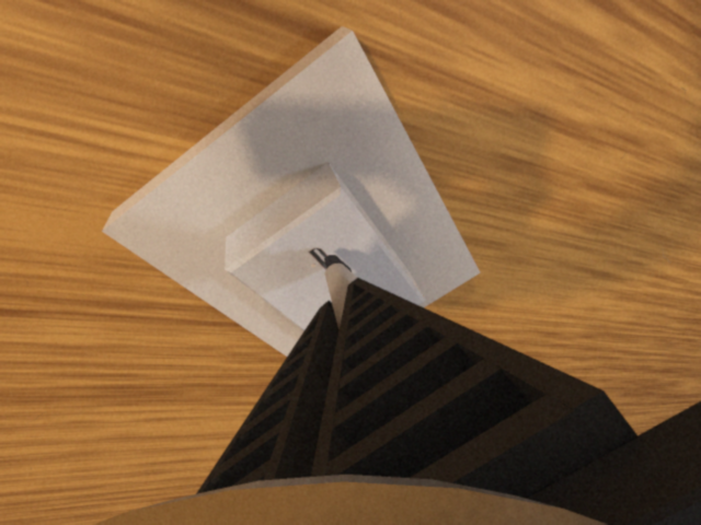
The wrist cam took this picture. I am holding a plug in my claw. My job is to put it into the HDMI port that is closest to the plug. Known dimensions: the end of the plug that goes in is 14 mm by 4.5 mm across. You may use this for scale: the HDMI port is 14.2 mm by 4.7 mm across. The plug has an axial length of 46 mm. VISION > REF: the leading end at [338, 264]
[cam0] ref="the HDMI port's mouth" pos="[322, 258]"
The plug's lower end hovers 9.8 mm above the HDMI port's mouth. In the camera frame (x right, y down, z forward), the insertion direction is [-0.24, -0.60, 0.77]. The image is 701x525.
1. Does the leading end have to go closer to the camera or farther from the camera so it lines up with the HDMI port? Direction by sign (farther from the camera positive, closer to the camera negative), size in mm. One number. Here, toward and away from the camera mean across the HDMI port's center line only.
+2.1
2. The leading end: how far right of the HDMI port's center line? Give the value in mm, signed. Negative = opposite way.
+5.6
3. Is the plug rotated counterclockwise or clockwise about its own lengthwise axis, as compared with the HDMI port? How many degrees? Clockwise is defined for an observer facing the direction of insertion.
counterclockwise, 6°
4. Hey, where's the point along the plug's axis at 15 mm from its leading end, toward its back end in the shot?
[346, 287]
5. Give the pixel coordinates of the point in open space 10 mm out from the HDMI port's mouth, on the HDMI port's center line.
[327, 273]
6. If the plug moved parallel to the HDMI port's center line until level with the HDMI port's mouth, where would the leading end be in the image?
[334, 250]
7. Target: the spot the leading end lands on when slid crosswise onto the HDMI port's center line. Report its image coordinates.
[327, 272]
